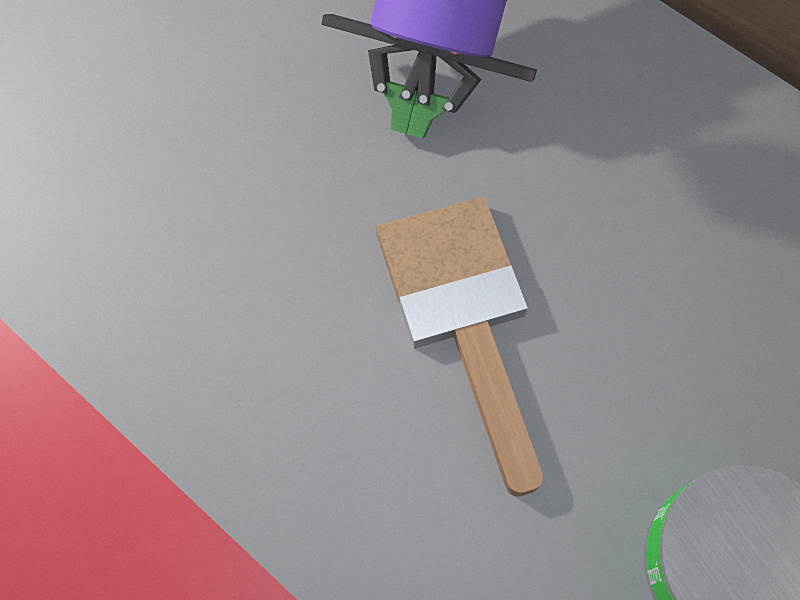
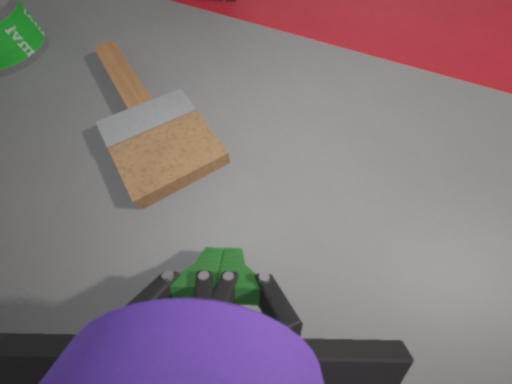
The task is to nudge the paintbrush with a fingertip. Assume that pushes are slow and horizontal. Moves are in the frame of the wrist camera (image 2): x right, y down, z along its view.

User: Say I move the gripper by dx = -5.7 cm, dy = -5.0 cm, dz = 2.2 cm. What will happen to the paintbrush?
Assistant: It slides, and turns clockwise by about 10° (seen from above).

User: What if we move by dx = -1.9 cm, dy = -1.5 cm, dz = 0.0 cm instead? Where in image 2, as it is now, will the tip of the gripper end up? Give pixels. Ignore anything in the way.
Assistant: (188, 226)
